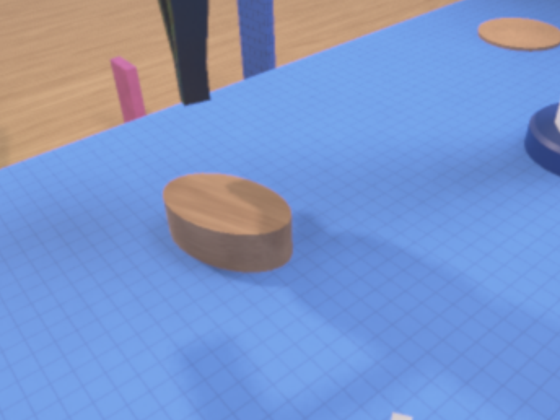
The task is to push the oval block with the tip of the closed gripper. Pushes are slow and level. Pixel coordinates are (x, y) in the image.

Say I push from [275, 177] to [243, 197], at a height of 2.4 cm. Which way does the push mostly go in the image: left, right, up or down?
left

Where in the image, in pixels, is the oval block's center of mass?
[227, 220]

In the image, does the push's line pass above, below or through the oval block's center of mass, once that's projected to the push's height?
Through it

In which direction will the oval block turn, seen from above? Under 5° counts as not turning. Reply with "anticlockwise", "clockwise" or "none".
none
